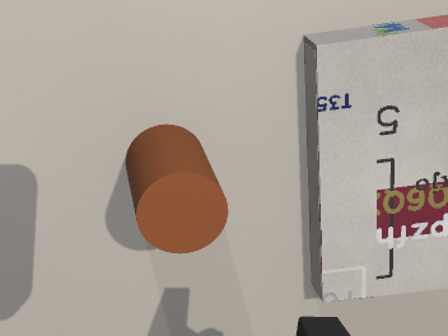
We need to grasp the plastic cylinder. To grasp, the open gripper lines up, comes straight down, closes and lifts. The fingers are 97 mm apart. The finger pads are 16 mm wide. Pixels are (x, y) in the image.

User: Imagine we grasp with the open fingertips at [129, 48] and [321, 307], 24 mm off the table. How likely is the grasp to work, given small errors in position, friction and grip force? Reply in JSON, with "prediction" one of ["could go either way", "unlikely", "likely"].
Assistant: {"prediction": "could go either way"}
